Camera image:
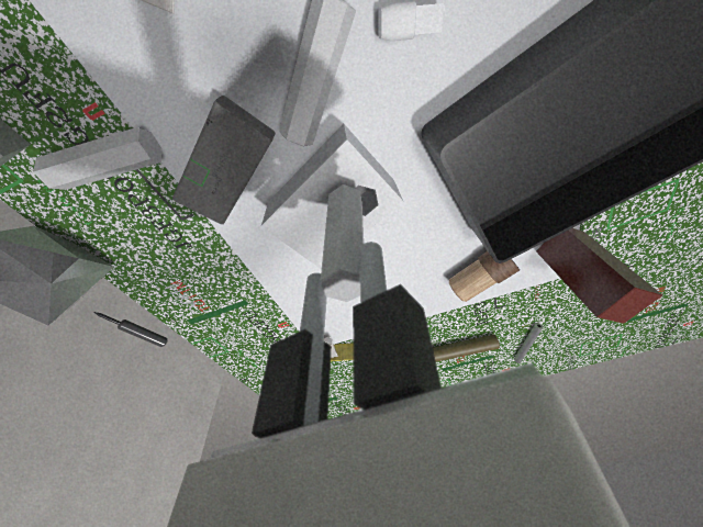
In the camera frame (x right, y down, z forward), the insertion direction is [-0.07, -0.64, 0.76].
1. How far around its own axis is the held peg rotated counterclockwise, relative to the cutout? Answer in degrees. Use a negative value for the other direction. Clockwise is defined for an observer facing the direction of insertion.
-5

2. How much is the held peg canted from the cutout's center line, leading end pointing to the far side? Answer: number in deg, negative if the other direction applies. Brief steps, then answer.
If it were straight, the held peg would be seen about 27° from end-on
It's seen about 32° from end-on
Its rear end leans 32 - 27 = 5° to the far side, so its leading end points to the near side
Answer: -5

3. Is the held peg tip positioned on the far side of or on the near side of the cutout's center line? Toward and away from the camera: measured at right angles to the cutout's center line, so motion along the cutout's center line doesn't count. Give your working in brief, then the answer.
Leading end at (345, 199), cutout at (362, 201)
Gap along the axis ≈ 9.3 mm
Pushed straight in, it lands at (344, 193)
Its miss has a component of 10.8 px to the near side
Scale that way ≈ 1.34 px/mm
Offset = 10.8 / 1.34 = 8.1 mm
Answer: Near side

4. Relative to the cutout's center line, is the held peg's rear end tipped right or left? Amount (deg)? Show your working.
Leading end at (345, 199)
50 mm back along its center line: (344, 250)
If it were straight, that would be at (351, 244)
The difference has a component of 8.1 px left
At about 1.9 px/mm, that's 8.1 / 1.9 = 4.3 mm
Its rear end leans asin(4.3 / 50) = 5° that way, so its leading end points right
Answer: 5° left

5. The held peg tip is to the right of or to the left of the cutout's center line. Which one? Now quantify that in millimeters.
10.5 mm left

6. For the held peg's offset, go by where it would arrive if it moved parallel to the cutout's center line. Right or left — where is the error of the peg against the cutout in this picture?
Left
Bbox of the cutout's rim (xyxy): [345, 185, 378, 215]
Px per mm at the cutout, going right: 1.5
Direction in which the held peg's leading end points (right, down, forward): [0.00, -0.71, 0.71]
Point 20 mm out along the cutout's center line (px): (365, 215)
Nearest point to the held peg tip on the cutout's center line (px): (363, 207)
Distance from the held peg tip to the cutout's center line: 13.3 mm
